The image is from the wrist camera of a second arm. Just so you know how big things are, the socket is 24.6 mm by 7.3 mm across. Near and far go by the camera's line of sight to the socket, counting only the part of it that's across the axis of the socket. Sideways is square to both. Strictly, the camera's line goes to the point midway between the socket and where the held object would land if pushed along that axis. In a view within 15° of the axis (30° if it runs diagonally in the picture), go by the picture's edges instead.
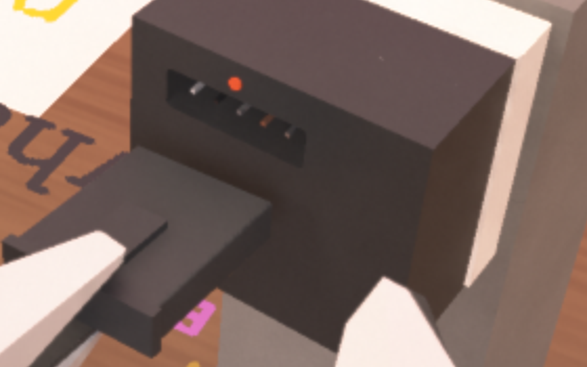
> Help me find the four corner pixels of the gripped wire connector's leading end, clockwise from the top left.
[137, 143], [273, 202], [271, 239], [137, 179]

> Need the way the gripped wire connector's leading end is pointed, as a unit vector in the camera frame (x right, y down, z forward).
[0.62, -0.43, 0.66]

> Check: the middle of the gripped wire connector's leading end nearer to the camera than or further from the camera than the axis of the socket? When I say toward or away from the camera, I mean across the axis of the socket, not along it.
Further

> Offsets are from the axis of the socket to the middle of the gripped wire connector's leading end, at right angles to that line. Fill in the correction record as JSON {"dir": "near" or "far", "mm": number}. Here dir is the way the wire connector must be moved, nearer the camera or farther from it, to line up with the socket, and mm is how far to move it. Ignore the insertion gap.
{"dir": "near", "mm": 5.8}

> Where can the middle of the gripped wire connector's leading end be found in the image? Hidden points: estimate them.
[202, 190]

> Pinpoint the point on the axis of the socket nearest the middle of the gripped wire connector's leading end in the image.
[198, 148]

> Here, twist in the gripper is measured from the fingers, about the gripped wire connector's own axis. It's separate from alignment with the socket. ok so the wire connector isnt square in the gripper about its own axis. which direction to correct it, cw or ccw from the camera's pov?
cw

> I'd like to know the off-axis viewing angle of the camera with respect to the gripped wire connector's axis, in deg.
48 degrees

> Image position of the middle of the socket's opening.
[233, 117]

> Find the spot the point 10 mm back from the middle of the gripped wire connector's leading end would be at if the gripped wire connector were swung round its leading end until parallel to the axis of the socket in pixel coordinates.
[162, 227]

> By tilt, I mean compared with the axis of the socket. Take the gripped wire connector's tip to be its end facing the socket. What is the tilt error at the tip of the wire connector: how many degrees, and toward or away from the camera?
3° away from the camera

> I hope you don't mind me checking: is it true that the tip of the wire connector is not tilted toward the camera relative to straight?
Yes

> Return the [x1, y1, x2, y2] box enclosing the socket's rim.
[165, 67, 307, 170]

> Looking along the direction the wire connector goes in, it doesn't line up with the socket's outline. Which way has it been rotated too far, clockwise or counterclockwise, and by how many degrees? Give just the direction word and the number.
counterclockwise 4

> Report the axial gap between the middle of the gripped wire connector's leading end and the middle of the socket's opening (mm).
9.0 mm

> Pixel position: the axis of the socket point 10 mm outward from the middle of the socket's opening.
[194, 152]

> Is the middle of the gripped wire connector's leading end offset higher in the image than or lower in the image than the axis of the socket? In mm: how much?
Lower, 4.9 mm

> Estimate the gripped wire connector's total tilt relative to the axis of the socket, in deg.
4 degrees
